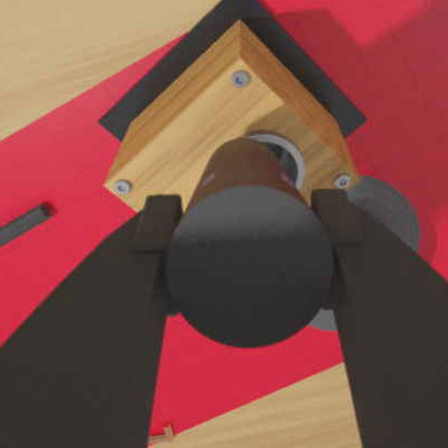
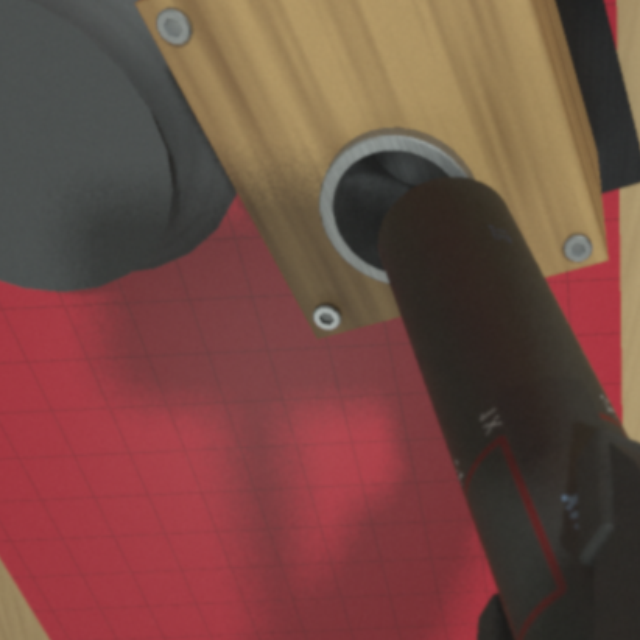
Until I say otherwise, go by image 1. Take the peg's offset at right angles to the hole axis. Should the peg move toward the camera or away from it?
away
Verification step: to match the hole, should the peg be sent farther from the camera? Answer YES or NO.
YES
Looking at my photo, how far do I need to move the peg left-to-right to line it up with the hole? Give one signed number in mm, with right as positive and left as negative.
+7.3 mm
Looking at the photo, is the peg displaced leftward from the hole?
Yes
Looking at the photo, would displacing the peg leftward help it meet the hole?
No
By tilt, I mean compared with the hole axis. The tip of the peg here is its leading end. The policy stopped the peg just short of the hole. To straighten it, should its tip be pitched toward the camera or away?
Its tip should be pitched toward the camera.
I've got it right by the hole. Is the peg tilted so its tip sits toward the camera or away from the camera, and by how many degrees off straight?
Tip away from the camera, 21°
